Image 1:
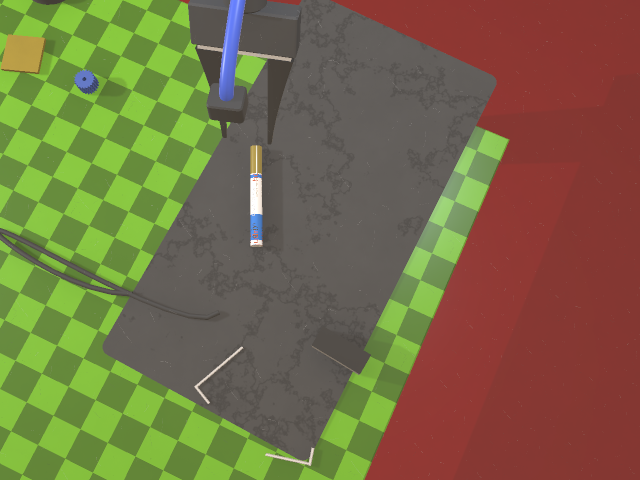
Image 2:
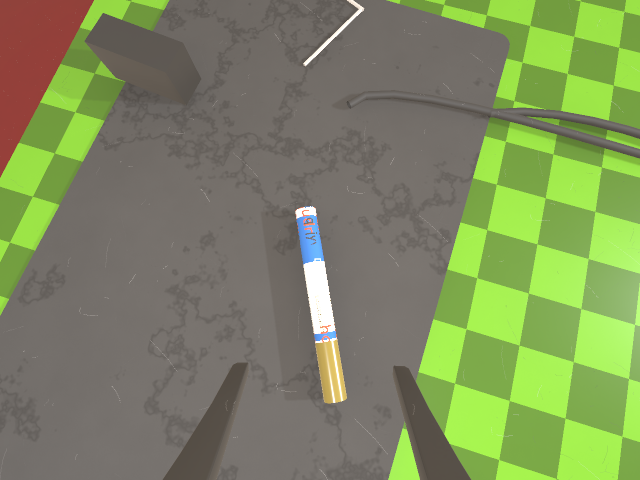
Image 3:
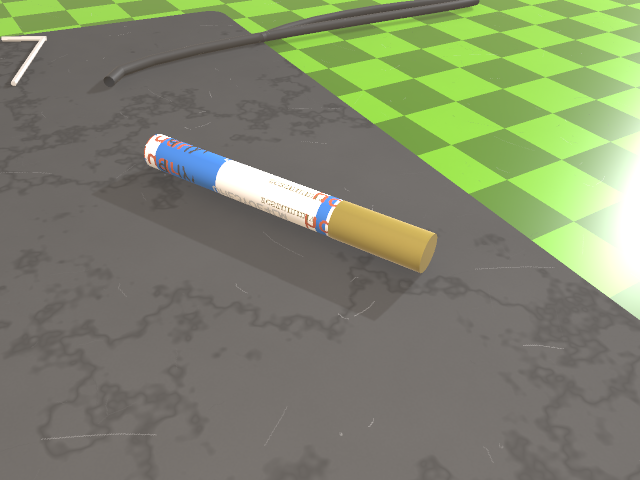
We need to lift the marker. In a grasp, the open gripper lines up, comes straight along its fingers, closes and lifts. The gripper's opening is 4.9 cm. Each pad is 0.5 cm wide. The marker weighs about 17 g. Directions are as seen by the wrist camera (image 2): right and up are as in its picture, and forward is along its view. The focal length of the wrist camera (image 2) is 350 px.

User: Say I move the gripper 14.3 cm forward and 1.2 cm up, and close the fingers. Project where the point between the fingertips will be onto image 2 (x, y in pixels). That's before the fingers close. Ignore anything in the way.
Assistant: [319, 282]

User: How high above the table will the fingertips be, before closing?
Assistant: 0.7 cm

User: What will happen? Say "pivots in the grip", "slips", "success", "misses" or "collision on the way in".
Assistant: success

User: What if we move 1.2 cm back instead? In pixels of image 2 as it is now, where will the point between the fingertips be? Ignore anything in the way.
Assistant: [320, 383]
